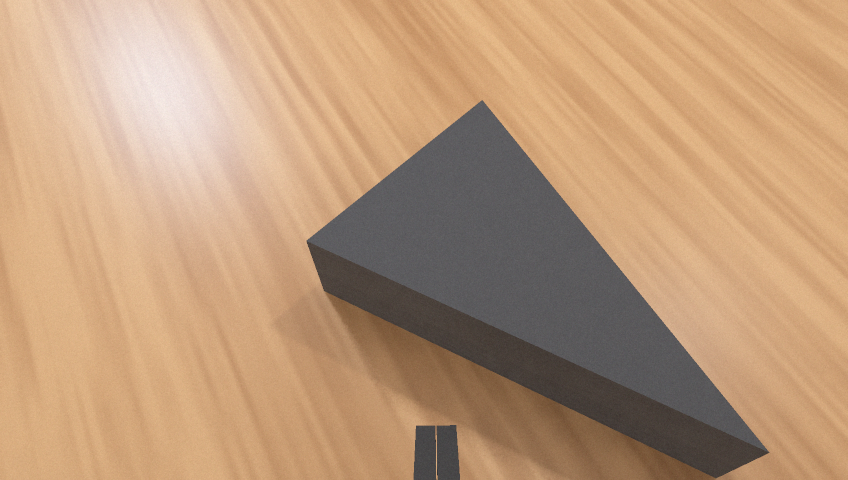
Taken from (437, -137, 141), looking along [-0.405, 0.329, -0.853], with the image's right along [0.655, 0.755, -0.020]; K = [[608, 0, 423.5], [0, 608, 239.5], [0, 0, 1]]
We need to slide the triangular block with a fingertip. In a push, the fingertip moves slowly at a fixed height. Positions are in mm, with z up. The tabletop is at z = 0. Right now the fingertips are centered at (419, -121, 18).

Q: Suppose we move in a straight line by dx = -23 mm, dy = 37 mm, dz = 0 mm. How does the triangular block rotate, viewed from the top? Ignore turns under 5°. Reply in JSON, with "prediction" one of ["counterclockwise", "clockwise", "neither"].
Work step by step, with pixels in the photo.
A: The push goes from (436, 468) to (491, 278).
In the photo, it goes mostly up.
The center of mass is at (496, 270). Projected to the push's height, it's at (498, 260).
The push's line passes through the center of mass.
Pushing up, through the center of mass, slides it with almost no turn.
Answer: {"prediction": "neither"}

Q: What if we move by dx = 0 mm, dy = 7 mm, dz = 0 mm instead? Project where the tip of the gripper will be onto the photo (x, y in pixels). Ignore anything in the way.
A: (462, 444)

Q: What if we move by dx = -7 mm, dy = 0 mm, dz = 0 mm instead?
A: (411, 438)

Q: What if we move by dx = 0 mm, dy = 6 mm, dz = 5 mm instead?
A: (460, 438)
